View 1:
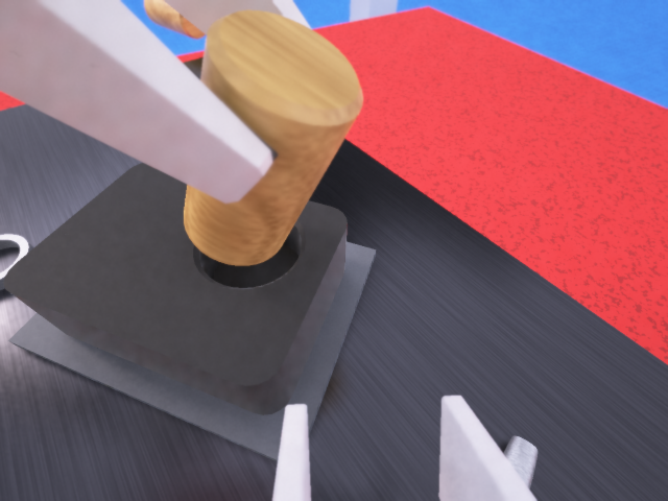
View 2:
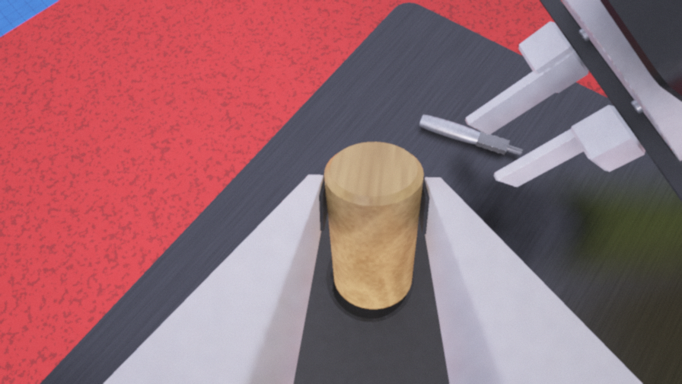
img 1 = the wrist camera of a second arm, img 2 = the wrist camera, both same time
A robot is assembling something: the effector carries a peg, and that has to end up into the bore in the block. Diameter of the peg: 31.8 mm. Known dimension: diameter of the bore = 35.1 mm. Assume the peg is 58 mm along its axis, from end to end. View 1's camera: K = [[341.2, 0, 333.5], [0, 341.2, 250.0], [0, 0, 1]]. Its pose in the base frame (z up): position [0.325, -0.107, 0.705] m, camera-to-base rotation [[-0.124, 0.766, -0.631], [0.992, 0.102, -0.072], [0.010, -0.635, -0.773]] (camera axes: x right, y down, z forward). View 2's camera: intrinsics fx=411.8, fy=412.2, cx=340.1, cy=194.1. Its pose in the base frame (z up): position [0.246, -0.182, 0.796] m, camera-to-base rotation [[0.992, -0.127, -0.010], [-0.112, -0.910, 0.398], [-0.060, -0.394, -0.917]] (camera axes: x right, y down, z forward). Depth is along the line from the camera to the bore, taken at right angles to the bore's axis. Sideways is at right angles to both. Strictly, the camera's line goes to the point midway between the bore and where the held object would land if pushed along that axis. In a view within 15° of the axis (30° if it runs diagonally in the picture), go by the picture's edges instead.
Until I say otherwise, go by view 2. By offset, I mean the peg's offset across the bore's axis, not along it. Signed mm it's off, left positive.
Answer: -1.1 mm
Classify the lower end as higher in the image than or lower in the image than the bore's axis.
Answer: lower
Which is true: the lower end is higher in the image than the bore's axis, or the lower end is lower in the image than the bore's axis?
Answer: lower
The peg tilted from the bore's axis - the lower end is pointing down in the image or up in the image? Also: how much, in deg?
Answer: 25° down
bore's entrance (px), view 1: (250, 242)
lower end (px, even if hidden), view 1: (236, 225)
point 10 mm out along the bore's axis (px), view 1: (244, 222)
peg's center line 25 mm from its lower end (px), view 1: (254, 173)
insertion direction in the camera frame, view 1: [-0.01, 0.63, 0.77]
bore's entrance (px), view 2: (369, 276)
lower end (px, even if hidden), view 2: (372, 277)
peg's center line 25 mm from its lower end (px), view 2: (373, 237)
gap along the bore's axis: 9.3 mm
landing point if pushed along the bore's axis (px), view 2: (372, 282)
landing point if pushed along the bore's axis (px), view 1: (242, 243)
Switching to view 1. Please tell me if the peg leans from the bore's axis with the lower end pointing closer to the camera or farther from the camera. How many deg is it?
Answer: 15° farther
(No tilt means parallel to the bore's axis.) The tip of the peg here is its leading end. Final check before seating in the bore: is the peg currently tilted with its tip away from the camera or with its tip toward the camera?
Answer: It is tilted with its tip 15° away from the camera.
